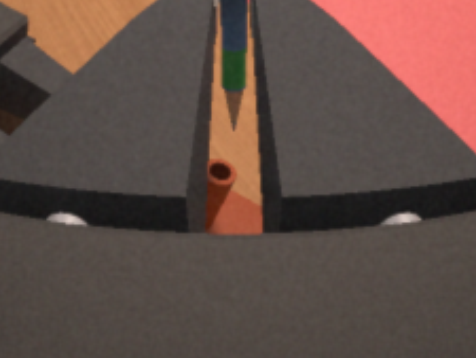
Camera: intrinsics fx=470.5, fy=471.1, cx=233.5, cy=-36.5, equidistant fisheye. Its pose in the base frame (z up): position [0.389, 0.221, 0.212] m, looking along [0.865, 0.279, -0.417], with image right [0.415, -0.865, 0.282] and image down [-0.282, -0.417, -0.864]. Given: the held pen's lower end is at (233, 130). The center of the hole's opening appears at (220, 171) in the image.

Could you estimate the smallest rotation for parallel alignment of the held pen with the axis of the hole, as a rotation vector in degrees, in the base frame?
[17, 2, 0]
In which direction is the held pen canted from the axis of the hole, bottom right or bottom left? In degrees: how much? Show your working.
Bottom at (233, 130)
50 mm back along its center line: (233, 11)
If it were straight, that would be at (277, 25)
The difference has a component of 46.1 px left
At about 3.09 px/mm, that's 46.1 / 3.09 = 14.9 mm
Its tail end leans asin(14.9 / 50) = 17° that way, so its bottom points right
So: 17 degrees right
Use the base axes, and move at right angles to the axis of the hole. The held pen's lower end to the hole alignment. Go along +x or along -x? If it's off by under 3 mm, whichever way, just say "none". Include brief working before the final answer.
Move right ≈ 1.6 mm, along [0.16, -0.99, 0.00]
Move to the far side ≈ 0.4 mm, along [0.99, 0.16, 0.00]
x: 1.6 × 0.16 + 0.4 × 0.99 = 0.7 mm
So: none
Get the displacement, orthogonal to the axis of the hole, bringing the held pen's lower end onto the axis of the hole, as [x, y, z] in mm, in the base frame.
[0.6, -1.5, 0.0]
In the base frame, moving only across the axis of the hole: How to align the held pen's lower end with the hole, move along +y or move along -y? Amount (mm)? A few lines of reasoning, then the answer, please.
Move right ≈ 1.6 mm, along [0.16, -0.99, 0.00]
Move to the far side ≈ 0.4 mm, along [0.99, 0.16, 0.00]
y: 1.6 × -0.99 + 0.4 × 0.16 = -1.5 mm
So: 1.5 mm -y
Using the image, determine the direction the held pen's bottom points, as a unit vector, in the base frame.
[0.03, -0.30, -0.95]
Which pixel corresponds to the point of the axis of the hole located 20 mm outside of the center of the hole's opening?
(233, 140)
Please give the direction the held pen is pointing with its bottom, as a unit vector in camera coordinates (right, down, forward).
[0.00, 0.94, 0.34]
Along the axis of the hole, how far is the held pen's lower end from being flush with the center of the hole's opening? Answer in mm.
25.5 mm
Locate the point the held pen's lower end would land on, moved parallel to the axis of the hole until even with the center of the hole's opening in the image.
(216, 170)
